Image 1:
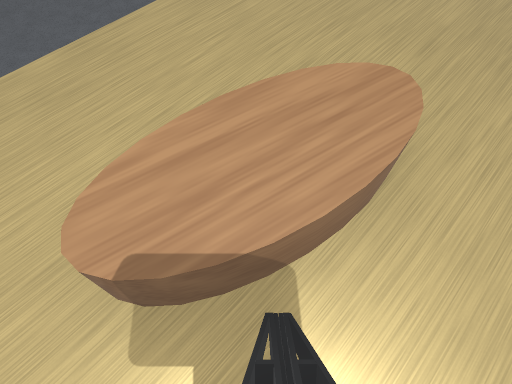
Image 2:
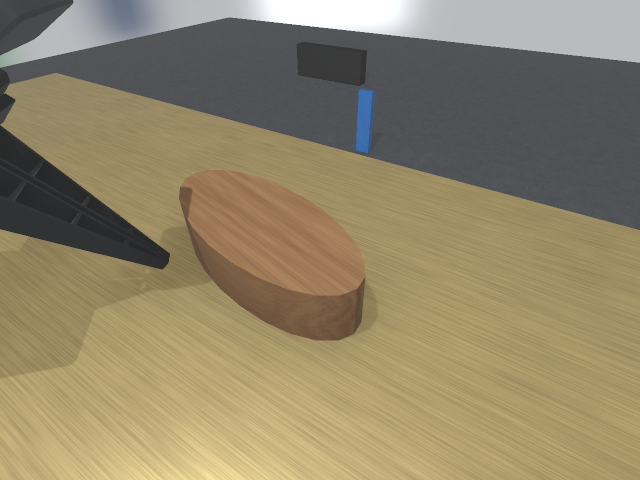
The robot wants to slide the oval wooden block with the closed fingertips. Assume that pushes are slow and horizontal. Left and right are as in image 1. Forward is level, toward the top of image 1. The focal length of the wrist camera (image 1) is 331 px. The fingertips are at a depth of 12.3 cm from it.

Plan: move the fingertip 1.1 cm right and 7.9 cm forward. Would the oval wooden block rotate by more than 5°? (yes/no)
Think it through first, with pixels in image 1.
The push goes from [277, 320] to [293, 152].
In image 1, it goes mostly up.
The center of mass is at [265, 173]. Projected to the push's height, it's at [265, 178].
The push's line passes right of the center of mass.
Pushing up, right of the center of mass, turns it counterclockwise.
Answer: yes
